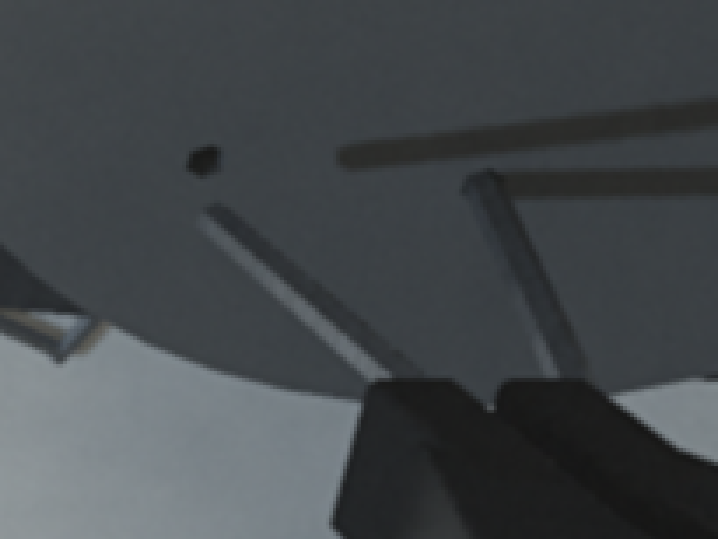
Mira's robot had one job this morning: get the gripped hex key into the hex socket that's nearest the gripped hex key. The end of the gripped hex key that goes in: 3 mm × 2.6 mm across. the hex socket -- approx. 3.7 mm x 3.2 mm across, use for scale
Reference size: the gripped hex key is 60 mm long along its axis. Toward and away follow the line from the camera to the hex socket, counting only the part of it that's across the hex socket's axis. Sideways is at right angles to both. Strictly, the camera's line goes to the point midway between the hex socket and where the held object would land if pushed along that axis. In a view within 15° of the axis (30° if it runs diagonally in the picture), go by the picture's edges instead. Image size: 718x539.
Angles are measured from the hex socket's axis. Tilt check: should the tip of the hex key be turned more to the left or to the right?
right

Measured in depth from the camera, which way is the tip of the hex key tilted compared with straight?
Away from the camera

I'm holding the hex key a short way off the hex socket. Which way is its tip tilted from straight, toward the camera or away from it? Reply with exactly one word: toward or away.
away
